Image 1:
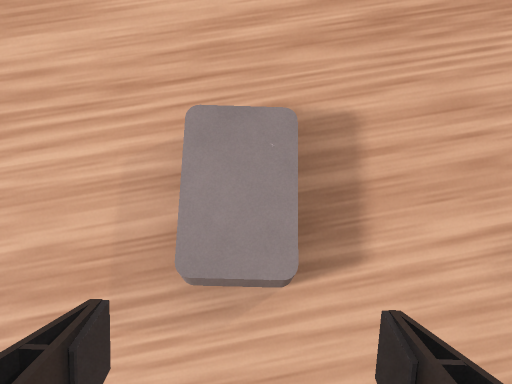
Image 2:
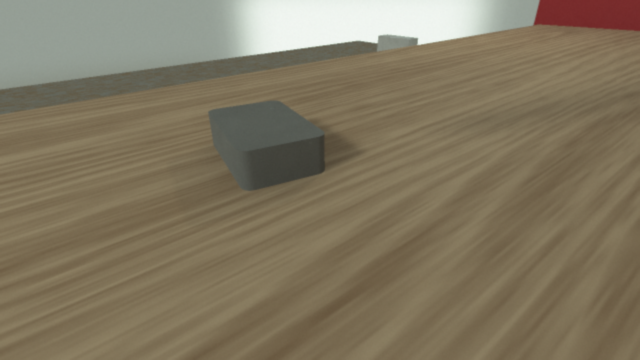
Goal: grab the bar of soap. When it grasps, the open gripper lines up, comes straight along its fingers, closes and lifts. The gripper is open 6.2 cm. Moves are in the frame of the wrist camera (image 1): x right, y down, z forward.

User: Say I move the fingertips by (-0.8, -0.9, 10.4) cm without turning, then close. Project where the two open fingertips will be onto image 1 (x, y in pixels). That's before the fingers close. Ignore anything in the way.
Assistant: (161, 246) and (303, 251)

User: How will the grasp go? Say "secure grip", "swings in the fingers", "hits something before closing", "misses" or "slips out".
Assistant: secure grip
